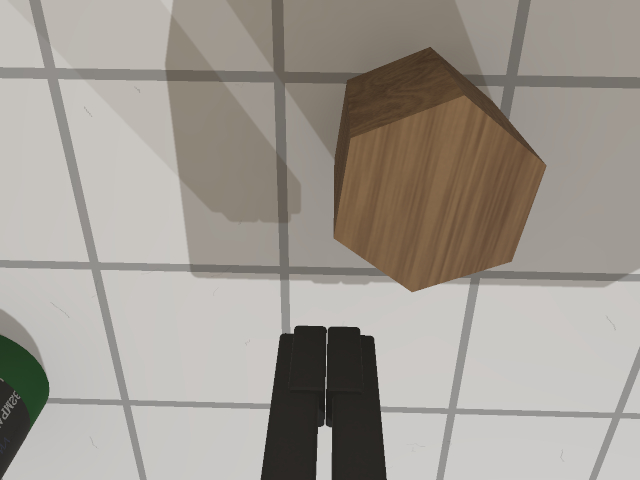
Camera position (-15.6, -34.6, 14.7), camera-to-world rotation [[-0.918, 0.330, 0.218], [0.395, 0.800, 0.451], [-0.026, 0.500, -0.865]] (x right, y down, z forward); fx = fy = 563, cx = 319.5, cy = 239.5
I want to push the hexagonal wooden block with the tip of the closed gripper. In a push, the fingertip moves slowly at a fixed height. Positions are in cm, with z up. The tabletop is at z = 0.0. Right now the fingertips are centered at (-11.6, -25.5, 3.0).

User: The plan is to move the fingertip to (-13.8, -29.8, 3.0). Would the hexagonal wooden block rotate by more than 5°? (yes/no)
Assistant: yes

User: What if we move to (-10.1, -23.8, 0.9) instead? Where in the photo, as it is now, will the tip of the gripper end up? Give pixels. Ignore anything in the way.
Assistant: (305, 352)

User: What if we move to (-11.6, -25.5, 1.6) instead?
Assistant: (327, 314)

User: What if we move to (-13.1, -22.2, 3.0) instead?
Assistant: (418, 410)

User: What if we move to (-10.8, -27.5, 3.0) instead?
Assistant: (267, 296)

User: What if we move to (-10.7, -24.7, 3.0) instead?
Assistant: (309, 372)

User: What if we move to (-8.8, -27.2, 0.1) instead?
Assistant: (223, 269)

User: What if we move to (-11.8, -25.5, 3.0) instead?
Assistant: (335, 341)
